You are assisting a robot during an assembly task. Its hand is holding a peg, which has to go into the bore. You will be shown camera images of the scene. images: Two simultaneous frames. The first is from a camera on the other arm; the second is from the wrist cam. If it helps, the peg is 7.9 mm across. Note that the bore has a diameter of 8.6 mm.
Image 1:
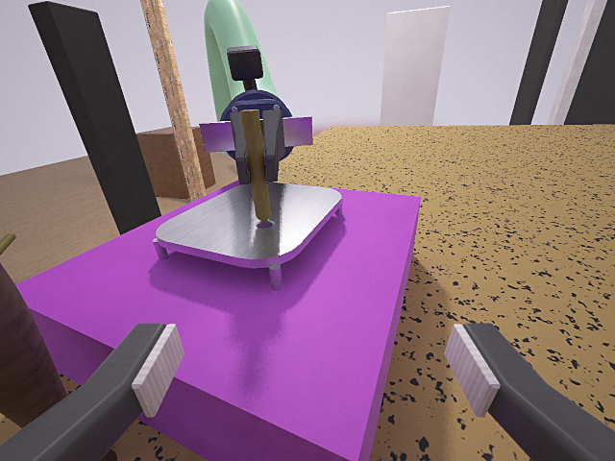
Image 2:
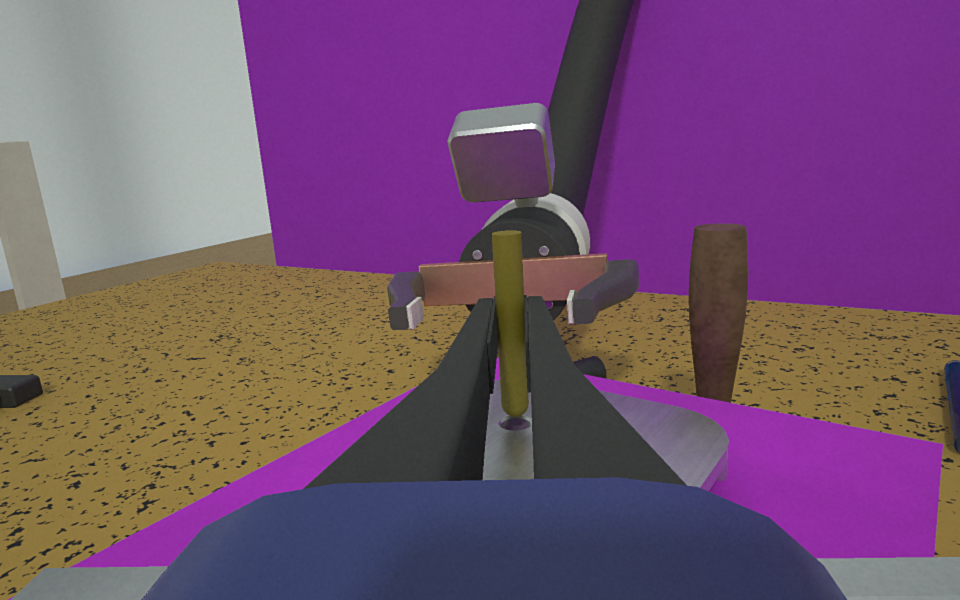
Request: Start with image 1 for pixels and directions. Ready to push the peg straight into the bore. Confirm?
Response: Yes. It's lined up and straight, so slide it straight in.
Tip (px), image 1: [264, 220]
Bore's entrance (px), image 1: [264, 224]
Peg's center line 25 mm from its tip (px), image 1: [257, 173]
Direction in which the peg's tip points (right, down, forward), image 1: [0.04, 0.88, 0.46]
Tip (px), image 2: [515, 415]
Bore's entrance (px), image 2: [515, 422]
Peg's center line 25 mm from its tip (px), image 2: [511, 332]
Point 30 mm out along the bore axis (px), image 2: [510, 323]
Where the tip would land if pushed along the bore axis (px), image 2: [516, 422]
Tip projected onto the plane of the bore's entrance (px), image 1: [264, 224]
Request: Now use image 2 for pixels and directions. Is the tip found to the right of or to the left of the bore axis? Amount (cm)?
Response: 0.01 cm right
